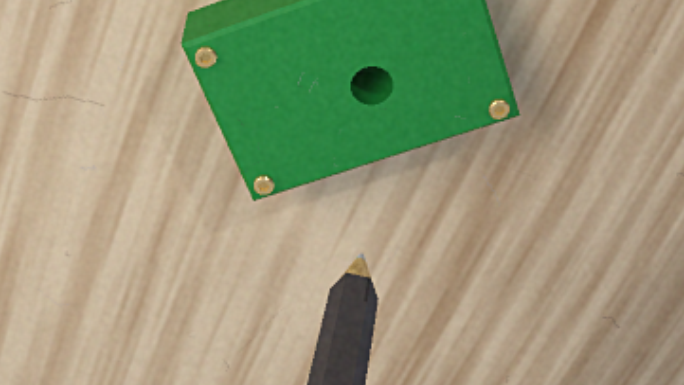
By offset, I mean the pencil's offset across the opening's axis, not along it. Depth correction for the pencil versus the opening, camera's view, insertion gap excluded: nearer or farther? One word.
nearer
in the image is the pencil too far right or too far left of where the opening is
too far left
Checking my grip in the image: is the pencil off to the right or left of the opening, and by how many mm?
Left, 8.1 mm
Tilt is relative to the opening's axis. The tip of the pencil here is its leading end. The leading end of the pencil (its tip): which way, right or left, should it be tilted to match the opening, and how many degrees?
Left, 7.4°
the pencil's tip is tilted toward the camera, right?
no
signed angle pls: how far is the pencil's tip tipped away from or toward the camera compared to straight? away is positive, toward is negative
+8.9°
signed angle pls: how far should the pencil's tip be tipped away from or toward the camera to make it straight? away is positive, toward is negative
-8.9°
